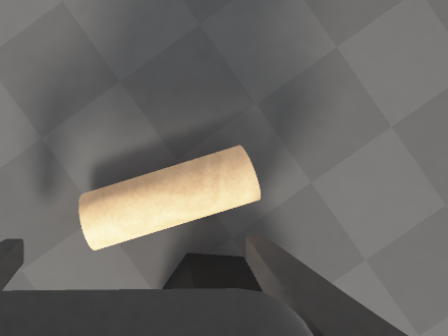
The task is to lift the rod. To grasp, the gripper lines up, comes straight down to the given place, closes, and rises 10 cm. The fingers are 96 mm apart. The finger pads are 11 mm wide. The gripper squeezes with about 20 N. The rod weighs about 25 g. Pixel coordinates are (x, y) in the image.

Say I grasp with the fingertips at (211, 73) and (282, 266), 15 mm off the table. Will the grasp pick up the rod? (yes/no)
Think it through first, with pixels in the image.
Way in: clear.
The fingers overlap it by 11 mm from their tips.
Width at the pads: 25 mm
Once gripped, the pads press on it about 5° from head-on.
Weight: about 25 g
Center of mass: (168, 196), 38 mm horizontally from the middle of where it's gripped
The pads can hold that.
Answer: yes
